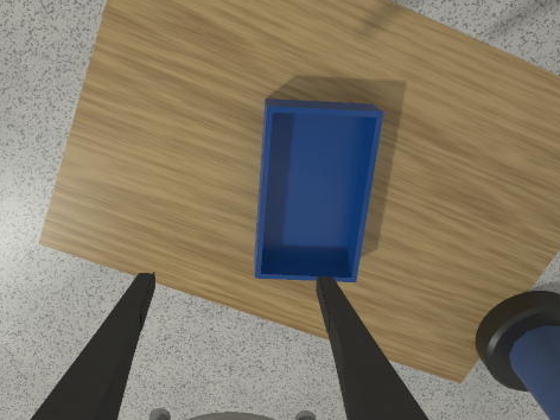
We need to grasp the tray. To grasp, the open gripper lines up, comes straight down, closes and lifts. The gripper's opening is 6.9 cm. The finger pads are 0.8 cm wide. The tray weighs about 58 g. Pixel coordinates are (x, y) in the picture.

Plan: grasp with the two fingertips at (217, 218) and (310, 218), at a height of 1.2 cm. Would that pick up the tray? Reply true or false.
true
